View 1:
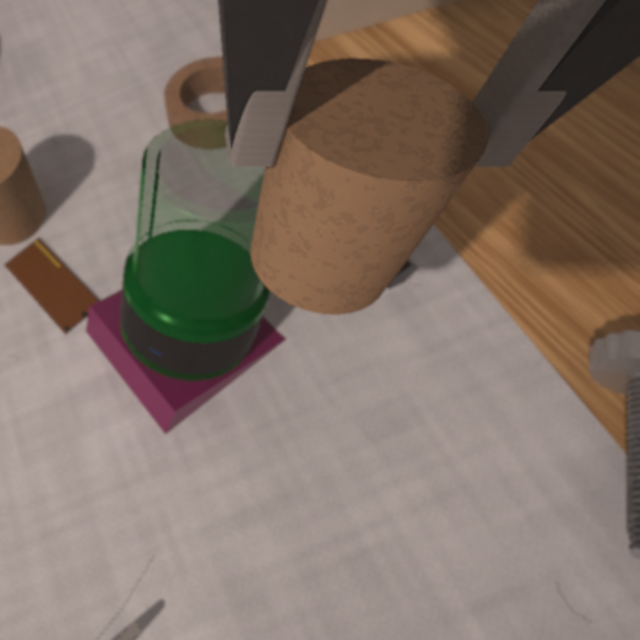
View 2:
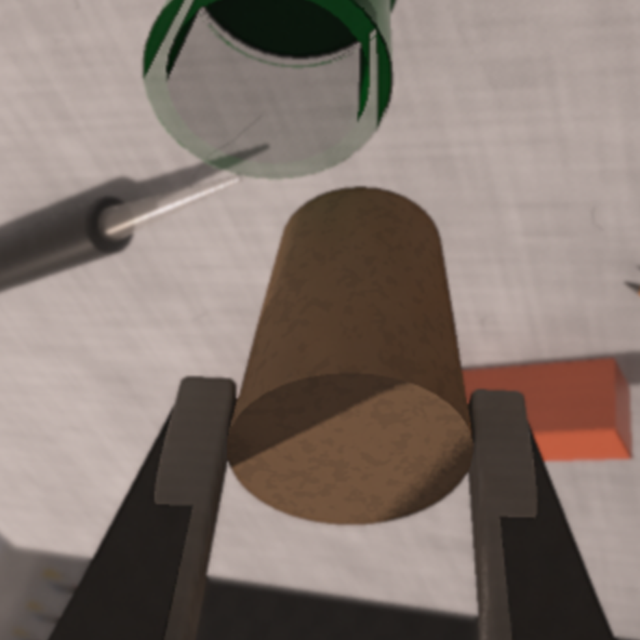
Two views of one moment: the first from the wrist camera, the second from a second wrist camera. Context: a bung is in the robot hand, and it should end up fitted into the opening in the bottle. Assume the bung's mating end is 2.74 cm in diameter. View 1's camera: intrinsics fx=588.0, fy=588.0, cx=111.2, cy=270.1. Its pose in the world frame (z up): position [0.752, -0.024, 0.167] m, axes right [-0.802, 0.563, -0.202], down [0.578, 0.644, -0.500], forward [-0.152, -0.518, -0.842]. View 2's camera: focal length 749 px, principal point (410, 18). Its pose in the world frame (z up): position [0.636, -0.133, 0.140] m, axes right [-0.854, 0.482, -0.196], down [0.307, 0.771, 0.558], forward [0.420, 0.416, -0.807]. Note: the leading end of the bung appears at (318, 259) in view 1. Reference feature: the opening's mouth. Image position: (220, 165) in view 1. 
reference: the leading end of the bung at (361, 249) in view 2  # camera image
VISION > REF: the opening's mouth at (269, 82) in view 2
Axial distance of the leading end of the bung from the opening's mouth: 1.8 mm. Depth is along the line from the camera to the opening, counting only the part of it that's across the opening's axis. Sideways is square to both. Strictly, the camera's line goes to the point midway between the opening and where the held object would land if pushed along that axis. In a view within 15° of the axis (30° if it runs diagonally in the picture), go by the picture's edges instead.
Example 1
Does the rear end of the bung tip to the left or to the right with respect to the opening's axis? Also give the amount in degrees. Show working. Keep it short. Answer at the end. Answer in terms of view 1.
Leading end at (318, 259)
30 mm back along its center line: (373, 129)
If it were straight, that would be at (378, 127)
The difference has a component of 4.0 px to the left
At about 7.09 px/mm, that's 4.0 / 7.09 = 0.6 mm
Its rear end leans asin(0.6 / 30) = 1° that way, so its leading end points to the right
=> left, 1°
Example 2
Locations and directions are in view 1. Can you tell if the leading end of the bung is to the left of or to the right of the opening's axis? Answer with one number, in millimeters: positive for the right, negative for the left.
24.2
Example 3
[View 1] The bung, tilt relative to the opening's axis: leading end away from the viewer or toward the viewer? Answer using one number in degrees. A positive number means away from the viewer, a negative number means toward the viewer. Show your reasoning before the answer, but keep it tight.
Leading end at (318, 259)
30 mm back along its center line: (373, 129)
If it were straight, that would be at (378, 127)
The difference has a component of 2.6 px toward the viewer
At about 3.84 px/mm, that's 2.6 / 3.84 = 0.7 mm
Its rear end leans asin(0.7 / 30) = 1° that way, so its leading end points away from the viewer
=> 1
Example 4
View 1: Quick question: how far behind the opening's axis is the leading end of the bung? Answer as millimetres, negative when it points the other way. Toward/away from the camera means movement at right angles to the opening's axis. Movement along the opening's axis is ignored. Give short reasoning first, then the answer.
View 1: leading end at (318, 259), opening at (220, 165)
View 2: leading end at (361, 249), opening at (269, 82)
Let g be the gap along the axis, d the offset away from view 1's camera, and s the offset to the right in view 1
s ≈ 24.2 mm
In view 1 it looks -13.7 mm out along the axis: 0.78 g + 0.62 d - 0.07 s = -13.7
In view 2 it looks 22.5 mm out along the axis: 0.54 g - 0.83 d + 0.16 s = 22.5
Solving: g = 1.6 mm, d = -21.4 mm
=> -21.4
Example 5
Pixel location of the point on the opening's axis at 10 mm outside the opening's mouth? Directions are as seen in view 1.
(228, 128)
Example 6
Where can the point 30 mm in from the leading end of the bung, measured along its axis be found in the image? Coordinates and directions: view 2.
(351, 431)
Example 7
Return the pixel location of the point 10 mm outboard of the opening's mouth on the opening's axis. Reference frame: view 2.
(259, 123)
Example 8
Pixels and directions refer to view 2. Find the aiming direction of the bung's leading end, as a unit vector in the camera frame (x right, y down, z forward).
[-0.02, -0.46, 0.89]
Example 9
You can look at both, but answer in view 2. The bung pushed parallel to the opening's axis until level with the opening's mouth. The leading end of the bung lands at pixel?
(361, 241)
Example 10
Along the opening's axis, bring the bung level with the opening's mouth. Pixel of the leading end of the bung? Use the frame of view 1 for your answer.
(315, 265)
